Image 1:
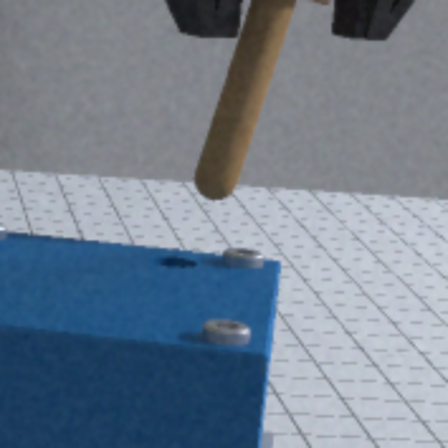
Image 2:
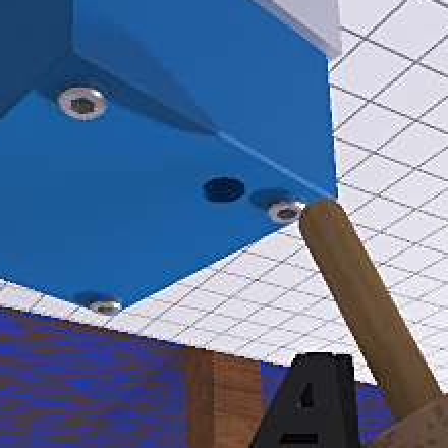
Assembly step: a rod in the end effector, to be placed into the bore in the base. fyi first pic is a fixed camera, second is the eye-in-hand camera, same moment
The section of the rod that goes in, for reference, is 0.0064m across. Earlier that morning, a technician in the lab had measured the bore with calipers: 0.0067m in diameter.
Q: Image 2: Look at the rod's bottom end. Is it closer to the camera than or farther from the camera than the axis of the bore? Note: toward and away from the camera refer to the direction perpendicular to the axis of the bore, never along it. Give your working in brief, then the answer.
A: Image 2: tip at [313, 204], bore at [222, 190]
Image 1: tip at [209, 199], bore at [173, 262]
Let g be the gap along the axis, d the offset away from image 2's camera, and s the offset to the right in image 2
s ≈ 12.4 mm
In image 2 it looks 2.4 mm out along the axis: 0.84 g + 0.54 d - 0.03 s = 2.4
In image 1 it looks 9.8 mm out along the axis: 0.98 g - 0.15 d + 0.15 s = 9.8
Solving: g = 7.2 mm, d = -6.0 mm
Final answer: closer
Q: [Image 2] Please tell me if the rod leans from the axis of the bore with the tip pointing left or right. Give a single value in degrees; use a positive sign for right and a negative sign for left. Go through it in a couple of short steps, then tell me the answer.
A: Tip at [313, 204]
30 mm back along its center line: [413, 395]
If it were straight, that would be at [327, 416]
The difference has a component of 86.2 px right
At about 8.35 px/mm, that's 86.2 / 8.35 = 10.3 mm
Its tail end leans asin(10.3 / 30) = 20° that way, so its tip points left
Final answer: -20
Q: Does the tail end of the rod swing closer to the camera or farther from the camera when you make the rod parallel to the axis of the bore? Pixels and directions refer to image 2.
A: farther
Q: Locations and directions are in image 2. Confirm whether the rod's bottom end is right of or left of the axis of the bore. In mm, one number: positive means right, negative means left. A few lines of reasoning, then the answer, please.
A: Tip at [313, 204], bore at [222, 190]
Gap along the axis ≈ 7.1 mm
Pushed straight in, it lands at [309, 159]
Its miss has a component of 88.5 px right
Scale that way ≈ 7.11 px/mm
Offset = 88.5 / 7.11 = 12.4 mm
Final answer: 12.4
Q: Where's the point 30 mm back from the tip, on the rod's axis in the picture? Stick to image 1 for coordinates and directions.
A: [272, 6]
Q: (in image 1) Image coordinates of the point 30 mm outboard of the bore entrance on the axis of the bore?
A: [194, 51]
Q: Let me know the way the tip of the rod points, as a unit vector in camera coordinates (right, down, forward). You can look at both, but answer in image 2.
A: [-0.34, -0.87, 0.37]
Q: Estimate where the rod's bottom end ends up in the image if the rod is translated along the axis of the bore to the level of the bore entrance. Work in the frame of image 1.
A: [204, 246]
